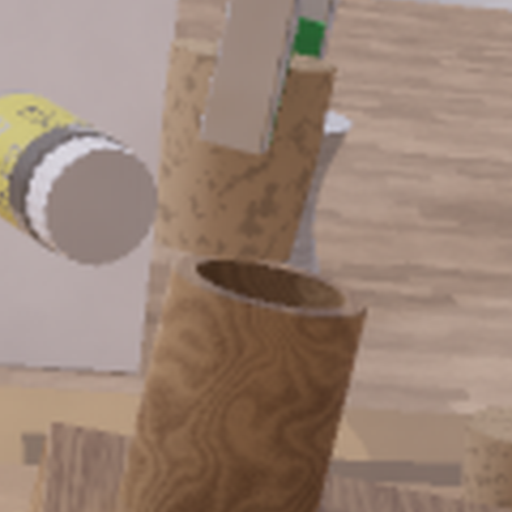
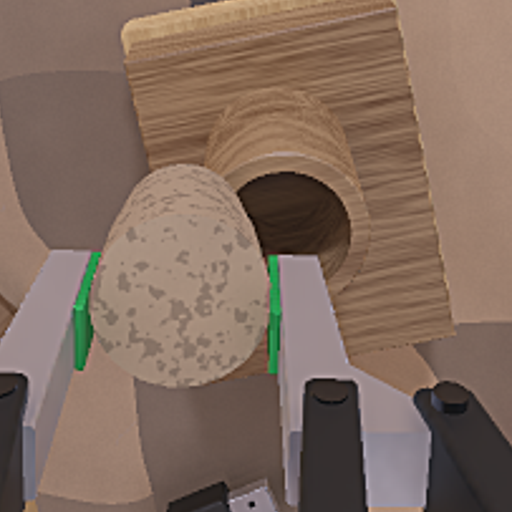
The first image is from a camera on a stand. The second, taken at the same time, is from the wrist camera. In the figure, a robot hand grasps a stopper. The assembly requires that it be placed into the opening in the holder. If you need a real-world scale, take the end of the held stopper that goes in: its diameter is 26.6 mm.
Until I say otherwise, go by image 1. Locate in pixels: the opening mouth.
[271, 284]
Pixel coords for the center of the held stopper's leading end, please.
[223, 248]
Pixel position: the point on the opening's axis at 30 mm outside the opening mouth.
[311, 121]
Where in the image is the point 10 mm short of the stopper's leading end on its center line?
[232, 190]
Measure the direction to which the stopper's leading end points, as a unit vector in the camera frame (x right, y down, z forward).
[-0.17, 0.98, 0.08]
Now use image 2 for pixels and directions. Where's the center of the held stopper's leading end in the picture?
[183, 221]
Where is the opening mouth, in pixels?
[284, 234]
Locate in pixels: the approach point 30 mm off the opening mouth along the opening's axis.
[291, 316]
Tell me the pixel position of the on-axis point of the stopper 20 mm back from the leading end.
[182, 265]
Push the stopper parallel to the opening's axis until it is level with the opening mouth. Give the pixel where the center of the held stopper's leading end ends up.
[186, 201]
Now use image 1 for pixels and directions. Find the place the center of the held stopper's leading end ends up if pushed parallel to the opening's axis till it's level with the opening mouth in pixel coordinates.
[211, 297]
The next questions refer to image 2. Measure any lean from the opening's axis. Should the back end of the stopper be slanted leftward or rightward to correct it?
It should be slanted leftward.
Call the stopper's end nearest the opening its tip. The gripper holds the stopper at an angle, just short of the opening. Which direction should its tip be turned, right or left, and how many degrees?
Right, 3 degrees
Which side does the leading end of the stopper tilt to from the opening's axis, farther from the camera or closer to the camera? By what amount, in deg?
5° farther
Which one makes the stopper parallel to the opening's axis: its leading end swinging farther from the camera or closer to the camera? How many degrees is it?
5° closer
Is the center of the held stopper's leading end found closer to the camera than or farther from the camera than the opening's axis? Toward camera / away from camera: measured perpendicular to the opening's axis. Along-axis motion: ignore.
closer
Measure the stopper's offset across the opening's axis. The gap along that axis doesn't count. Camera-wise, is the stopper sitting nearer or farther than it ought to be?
nearer
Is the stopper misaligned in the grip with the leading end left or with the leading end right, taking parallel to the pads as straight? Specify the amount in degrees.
3° left
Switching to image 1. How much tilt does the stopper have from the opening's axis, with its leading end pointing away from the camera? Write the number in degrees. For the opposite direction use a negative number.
-4
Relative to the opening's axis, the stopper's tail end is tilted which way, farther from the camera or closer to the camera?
farther
